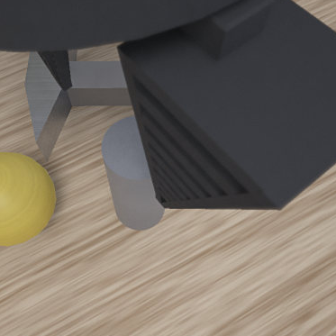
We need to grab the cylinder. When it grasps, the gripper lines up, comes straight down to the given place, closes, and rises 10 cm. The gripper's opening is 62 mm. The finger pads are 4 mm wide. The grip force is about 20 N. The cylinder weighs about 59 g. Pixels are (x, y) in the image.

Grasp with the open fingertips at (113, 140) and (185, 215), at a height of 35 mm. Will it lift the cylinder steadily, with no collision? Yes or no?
Yes
